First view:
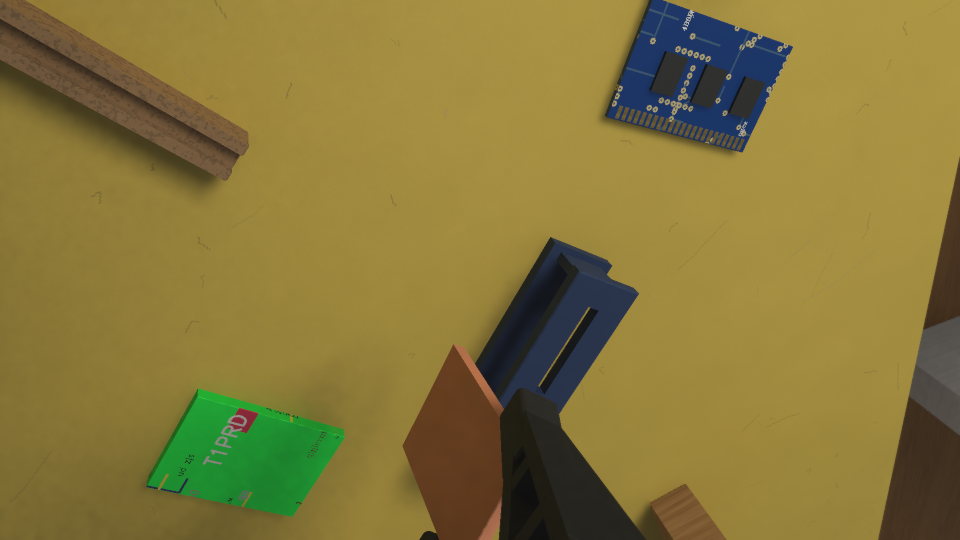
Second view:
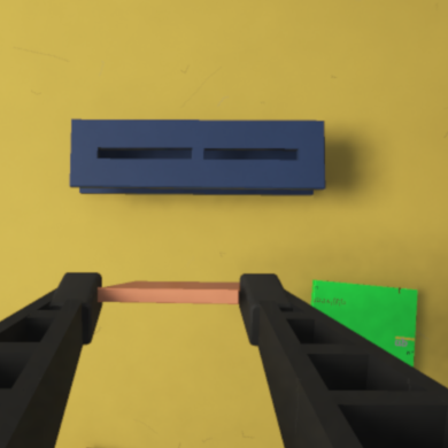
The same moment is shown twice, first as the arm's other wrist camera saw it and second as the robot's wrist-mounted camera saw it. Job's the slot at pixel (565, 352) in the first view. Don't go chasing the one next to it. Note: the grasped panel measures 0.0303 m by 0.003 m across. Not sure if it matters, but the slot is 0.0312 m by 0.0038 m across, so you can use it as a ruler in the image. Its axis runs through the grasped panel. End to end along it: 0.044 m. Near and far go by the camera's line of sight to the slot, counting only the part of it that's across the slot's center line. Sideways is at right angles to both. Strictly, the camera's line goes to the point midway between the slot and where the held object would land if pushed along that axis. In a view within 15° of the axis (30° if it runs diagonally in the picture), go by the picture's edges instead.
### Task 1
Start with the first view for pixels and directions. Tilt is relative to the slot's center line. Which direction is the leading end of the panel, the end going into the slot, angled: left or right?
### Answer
left
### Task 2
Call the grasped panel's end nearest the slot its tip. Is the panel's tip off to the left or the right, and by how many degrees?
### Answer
The left, 4°
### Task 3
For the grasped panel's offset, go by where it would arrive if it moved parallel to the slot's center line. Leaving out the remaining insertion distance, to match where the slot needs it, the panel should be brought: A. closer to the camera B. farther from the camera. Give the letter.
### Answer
B
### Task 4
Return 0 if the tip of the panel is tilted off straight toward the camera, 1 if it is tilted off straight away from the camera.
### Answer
1
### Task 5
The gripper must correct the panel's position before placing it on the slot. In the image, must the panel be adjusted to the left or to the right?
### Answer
To the right
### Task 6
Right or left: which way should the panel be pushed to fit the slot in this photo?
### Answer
It should be pushed to the right.
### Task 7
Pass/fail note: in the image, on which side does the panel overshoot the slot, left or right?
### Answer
Left
